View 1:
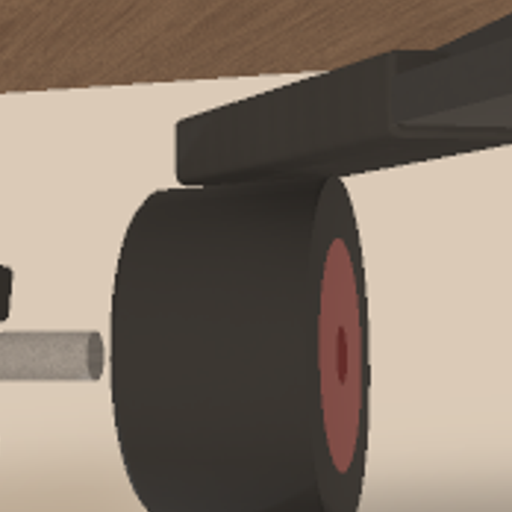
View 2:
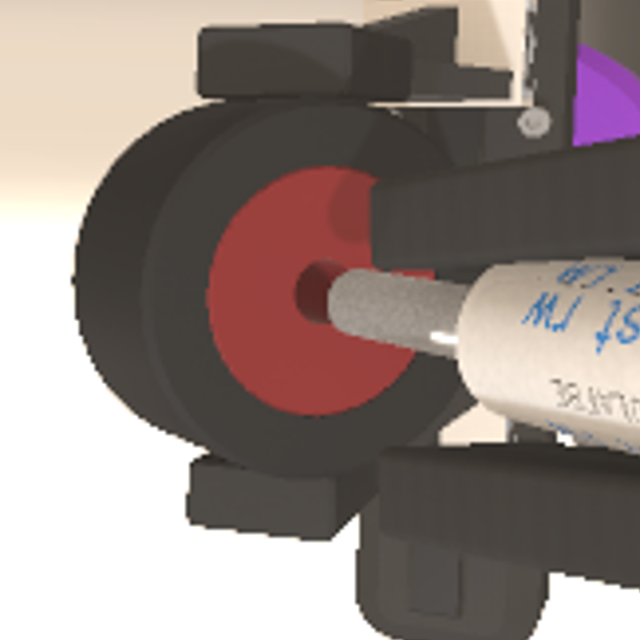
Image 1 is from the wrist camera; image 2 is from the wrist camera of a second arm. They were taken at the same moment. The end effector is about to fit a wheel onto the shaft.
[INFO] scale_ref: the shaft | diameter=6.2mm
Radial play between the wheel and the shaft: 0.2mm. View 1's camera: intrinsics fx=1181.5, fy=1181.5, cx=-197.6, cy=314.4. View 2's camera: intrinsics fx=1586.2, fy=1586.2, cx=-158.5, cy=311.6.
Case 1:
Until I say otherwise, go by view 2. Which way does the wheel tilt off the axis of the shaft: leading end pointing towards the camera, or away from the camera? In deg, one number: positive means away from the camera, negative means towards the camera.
0

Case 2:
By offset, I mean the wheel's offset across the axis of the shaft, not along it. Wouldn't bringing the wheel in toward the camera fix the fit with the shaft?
Yes

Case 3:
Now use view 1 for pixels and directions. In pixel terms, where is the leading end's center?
(163, 355)

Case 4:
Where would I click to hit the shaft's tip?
(95, 355)

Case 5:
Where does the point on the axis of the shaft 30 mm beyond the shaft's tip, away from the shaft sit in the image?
(368, 354)

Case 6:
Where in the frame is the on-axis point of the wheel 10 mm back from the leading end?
(253, 355)

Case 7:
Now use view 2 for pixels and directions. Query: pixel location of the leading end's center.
(324, 291)

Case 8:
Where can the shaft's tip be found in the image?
(357, 301)

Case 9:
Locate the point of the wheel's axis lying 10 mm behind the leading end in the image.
(274, 282)

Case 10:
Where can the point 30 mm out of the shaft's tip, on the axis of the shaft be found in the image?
(212, 273)

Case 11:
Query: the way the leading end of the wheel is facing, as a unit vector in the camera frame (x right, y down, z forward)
[0.22, 0.11, -0.97]

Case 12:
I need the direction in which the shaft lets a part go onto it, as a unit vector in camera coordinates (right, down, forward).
[0.22, 0.11, -0.97]

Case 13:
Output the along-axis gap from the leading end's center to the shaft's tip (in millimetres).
8.6

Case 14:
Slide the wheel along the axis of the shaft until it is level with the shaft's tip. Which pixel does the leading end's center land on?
(372, 301)

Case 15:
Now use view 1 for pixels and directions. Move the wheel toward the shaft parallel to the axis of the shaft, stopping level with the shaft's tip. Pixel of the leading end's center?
(91, 355)
